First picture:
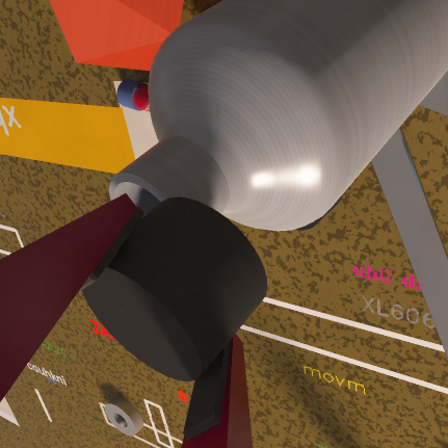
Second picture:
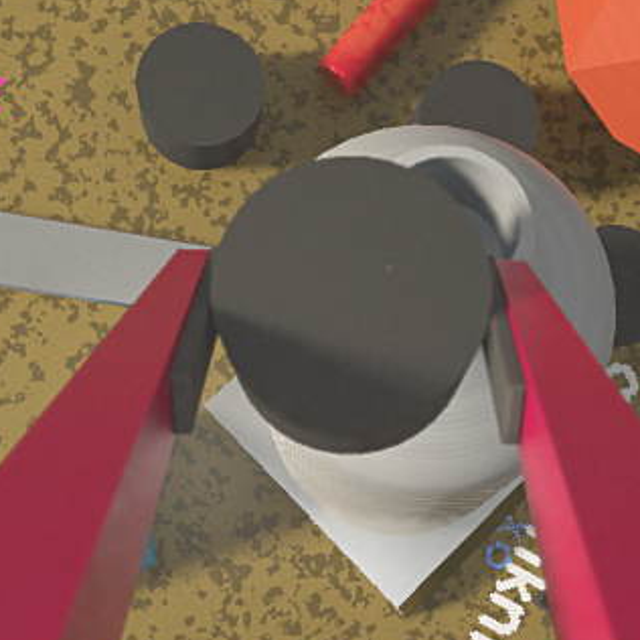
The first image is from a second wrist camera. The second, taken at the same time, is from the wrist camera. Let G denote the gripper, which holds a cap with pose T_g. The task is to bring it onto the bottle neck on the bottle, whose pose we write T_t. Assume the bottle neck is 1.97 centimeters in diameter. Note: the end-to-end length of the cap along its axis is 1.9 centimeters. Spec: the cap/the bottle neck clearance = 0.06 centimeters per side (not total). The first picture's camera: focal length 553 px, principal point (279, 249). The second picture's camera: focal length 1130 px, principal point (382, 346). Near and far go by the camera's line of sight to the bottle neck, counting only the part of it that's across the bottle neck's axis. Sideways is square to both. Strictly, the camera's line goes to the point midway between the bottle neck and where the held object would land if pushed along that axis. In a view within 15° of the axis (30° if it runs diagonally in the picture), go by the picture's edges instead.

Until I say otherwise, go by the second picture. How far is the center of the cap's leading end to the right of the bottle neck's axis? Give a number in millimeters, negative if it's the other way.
-8.5
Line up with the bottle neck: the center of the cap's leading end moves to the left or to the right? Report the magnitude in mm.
right, 8.5 mm
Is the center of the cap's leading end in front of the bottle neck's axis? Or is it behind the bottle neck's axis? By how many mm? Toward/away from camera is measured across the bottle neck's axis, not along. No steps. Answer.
in front, 15.3 mm
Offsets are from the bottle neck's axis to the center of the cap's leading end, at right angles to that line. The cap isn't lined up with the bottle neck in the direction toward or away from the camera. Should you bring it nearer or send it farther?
Farther
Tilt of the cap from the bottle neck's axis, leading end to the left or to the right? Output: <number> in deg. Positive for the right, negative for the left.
0
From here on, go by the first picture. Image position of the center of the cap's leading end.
(209, 254)
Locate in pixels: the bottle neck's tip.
(145, 216)
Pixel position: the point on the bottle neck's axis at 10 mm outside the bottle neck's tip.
(109, 247)
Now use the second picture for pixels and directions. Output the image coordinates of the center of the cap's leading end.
(350, 336)
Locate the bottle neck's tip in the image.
(449, 223)
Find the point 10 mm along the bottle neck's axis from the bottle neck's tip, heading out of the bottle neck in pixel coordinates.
(458, 191)
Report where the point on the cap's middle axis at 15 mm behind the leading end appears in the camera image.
(351, 298)
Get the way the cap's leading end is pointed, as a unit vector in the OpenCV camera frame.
[-0.04, 0.23, 0.97]
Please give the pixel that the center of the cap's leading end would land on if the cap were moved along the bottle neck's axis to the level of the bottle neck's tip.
(350, 341)
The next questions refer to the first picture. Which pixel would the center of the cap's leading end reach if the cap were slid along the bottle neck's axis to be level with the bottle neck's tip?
(216, 247)
